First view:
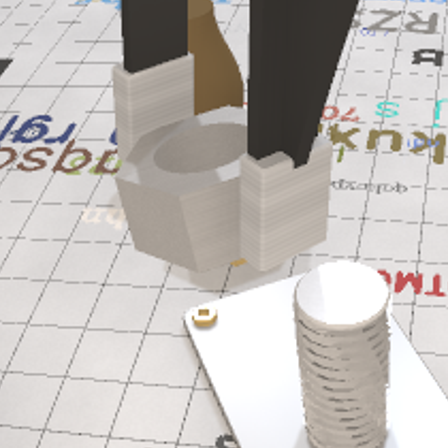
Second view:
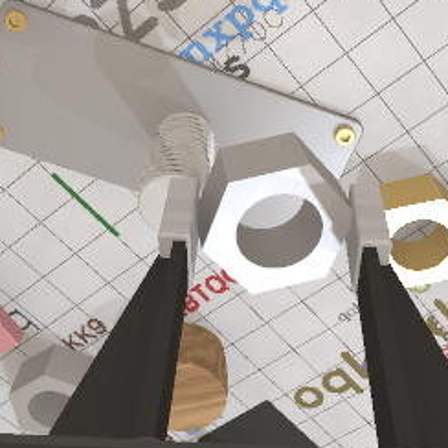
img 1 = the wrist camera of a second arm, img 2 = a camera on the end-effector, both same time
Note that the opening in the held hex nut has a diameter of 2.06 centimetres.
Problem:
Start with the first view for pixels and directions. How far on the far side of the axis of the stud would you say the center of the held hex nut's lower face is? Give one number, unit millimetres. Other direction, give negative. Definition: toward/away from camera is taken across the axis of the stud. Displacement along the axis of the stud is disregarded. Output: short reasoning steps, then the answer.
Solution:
The first view: leading end at [222, 221], stud at [341, 291]
The second view: leading end at [266, 194], stud at [172, 206]
Let g be the gap along the axis, d the offset away from the first view's camera, and s the offset to the right in the first view
s ≈ -22.6 mm
In the first view it looks 15.1 mm out along the axis: 0.73 g + 0.68 d + 0.06 s = 15.1
In the second view it looks 22.6 mm across the axis (right is positive): 0.91 d - 0.42 s = 22.6
Solving: g = 9.1 mm, d = 14.4 mm
=> 14.4
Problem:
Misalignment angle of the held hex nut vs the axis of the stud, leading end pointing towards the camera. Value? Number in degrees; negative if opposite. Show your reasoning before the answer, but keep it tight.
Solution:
If it were straight, the held hex nut would be seen about 52° from end-on
It's seen about 60° from end-on
Its back end leans 60 - 52 = 8° farther from the camera, so its leading end points closer to the camera
=> 8
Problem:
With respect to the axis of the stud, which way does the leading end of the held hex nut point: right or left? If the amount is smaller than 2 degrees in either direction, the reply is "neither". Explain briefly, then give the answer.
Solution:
Leading end at [222, 221]
10 mm back along its center line: [212, 178]
If it were straight, that would be at [217, 181]
The difference has a component of 5.0 px left
At about 5.07 px/mm, that's 5.0 / 5.07 = 1.0 mm
Its back end leans asin(1.0 / 10) = 6° that way, so its leading end points right
=> right
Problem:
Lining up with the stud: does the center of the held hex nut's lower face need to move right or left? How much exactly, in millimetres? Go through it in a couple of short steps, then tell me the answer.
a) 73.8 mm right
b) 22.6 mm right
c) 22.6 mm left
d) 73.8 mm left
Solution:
Leading end at [222, 221], stud at [341, 291]
Gap along the axis ≈ 8.9 mm
Pushed straight on, it lands at [226, 254]
Its miss has a component of 111.4 px left
Scale that way ≈ 4.92 px/mm
Offset = 111.4 / 4.92 = 22.6 mm
=> b
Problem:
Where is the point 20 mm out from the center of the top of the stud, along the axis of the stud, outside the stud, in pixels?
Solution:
[339, 212]
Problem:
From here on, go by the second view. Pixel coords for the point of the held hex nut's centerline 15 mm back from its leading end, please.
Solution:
[277, 227]
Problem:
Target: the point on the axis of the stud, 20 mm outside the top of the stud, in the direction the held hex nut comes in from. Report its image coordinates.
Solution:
[163, 249]
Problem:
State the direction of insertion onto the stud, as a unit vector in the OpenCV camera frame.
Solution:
[0.03, -0.47, 0.88]
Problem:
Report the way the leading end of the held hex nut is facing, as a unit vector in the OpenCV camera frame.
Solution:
[-0.14, -0.47, 0.87]
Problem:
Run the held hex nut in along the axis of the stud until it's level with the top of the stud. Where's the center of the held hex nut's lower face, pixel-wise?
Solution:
[265, 177]
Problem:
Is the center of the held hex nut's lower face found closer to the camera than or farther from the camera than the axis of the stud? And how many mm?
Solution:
closer, 11.7 mm
